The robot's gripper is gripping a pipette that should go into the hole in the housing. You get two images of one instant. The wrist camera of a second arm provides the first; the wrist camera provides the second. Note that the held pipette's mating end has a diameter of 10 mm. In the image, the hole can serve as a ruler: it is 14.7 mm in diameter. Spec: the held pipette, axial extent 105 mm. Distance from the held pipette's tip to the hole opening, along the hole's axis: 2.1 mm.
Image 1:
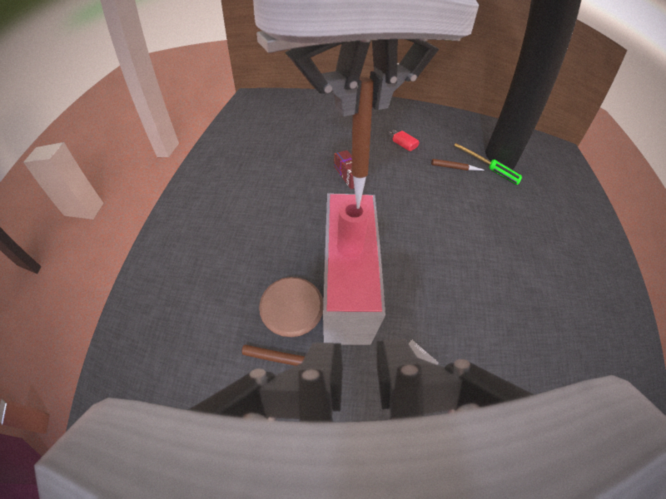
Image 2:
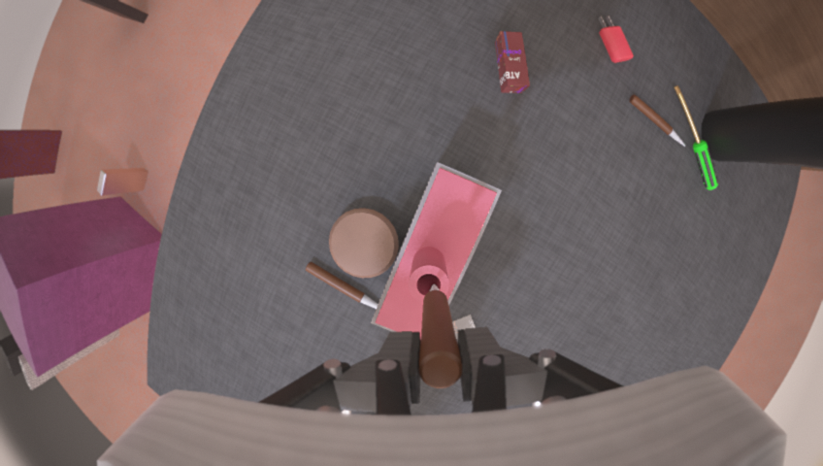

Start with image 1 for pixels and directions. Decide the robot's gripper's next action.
Swing the pipette's tail end 3° to the right and 6° toward the viewer, pivoting on its tip. Shift the pipette 2.7 mm to the left and 1.7 mm toward the viewer. Then push it straight in.
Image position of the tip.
(357, 207)
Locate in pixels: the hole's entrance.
(354, 210)
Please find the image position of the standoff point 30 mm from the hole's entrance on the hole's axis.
(357, 183)
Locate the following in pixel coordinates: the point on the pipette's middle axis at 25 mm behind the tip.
(359, 182)
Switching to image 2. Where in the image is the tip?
(434, 286)
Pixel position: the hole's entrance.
(428, 285)
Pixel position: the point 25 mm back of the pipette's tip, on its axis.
(435, 297)
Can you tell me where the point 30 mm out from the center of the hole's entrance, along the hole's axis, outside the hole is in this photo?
(428, 304)
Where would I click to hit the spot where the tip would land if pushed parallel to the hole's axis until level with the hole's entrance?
(434, 284)
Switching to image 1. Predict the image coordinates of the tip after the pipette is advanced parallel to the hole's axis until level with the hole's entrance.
(357, 209)
